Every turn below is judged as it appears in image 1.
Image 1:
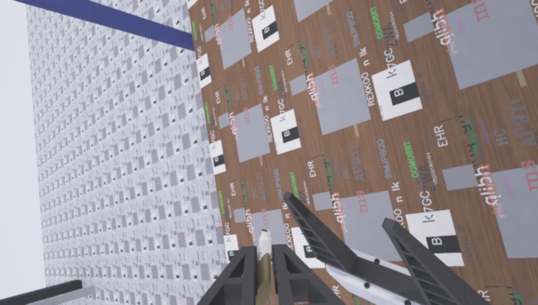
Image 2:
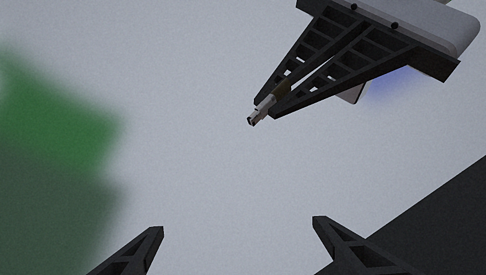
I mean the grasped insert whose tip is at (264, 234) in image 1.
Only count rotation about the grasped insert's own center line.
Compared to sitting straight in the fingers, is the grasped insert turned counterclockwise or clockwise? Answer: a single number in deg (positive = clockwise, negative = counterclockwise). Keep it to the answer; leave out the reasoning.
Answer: 17.4
